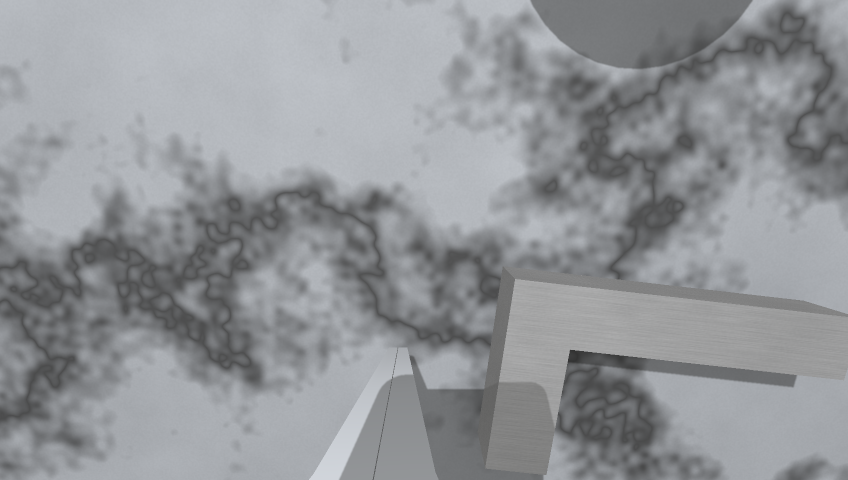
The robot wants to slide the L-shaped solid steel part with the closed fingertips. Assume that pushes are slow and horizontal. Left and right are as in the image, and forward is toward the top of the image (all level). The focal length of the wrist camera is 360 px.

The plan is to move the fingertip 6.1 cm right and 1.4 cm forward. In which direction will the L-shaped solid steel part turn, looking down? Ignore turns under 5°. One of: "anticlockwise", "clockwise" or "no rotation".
clockwise

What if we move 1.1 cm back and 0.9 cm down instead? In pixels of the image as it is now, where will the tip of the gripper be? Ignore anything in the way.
(401, 376)

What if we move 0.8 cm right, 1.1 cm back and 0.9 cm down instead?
(424, 373)
